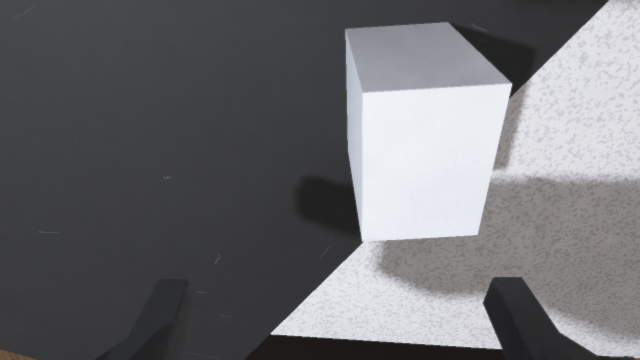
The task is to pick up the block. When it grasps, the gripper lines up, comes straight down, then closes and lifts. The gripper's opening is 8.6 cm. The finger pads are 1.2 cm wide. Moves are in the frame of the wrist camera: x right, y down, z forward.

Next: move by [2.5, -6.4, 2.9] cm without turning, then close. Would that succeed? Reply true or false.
true

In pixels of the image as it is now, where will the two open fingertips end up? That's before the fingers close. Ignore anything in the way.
[287, 92] and [523, 93]
